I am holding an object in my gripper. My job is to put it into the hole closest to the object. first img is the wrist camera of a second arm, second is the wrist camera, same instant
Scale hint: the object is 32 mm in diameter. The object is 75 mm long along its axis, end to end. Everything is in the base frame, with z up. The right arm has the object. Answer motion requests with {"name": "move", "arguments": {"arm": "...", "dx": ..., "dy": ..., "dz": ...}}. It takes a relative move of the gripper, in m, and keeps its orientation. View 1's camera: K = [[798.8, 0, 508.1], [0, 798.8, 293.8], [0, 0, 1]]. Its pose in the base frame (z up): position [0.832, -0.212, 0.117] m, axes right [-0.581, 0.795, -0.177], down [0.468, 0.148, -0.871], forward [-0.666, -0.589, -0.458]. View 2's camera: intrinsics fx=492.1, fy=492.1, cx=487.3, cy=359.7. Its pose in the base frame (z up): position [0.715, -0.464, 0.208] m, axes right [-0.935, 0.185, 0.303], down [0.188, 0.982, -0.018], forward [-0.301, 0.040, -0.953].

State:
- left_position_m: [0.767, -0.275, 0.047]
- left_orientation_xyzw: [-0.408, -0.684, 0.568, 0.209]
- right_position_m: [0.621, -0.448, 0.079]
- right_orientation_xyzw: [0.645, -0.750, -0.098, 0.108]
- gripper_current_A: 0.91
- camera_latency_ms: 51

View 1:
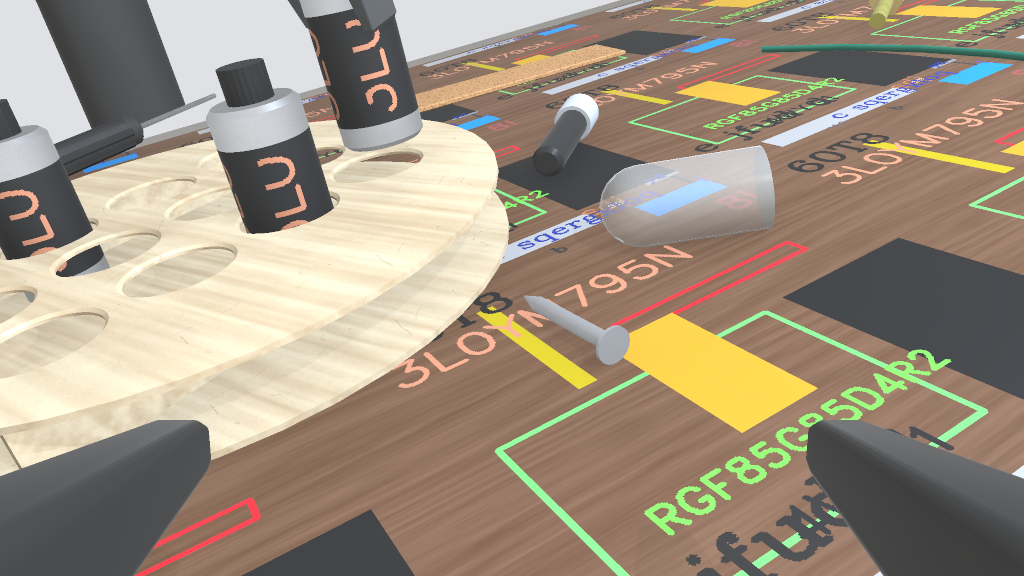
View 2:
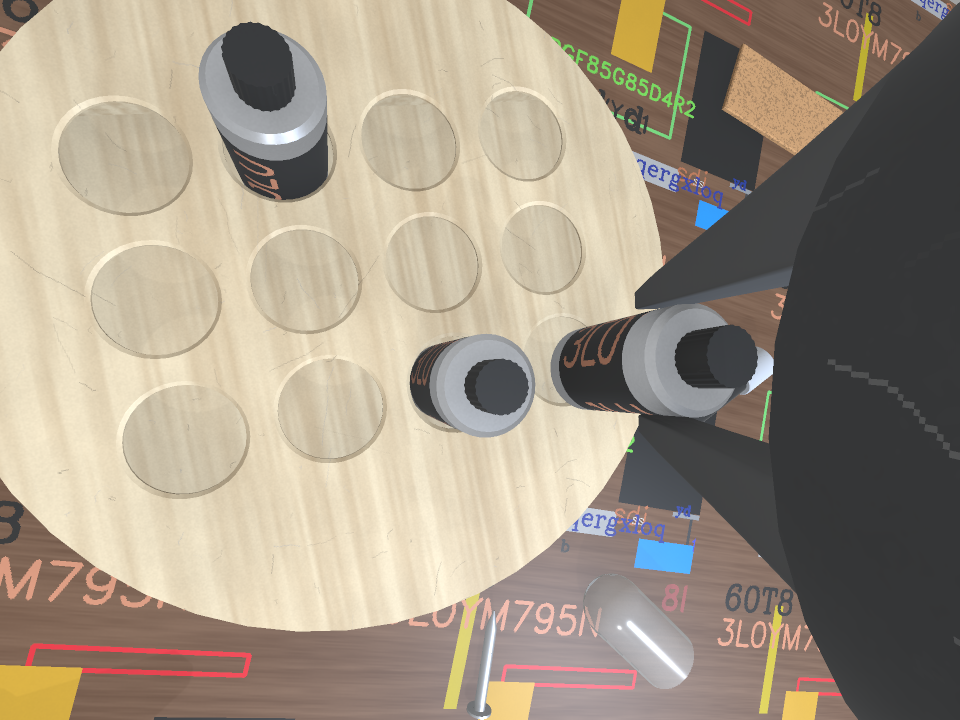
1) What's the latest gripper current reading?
0.91 A

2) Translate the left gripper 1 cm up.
{"name": "move", "arguments": {"arm": "left", "dx": 0.000, "dy": 0.000, "dz": 0.010}}
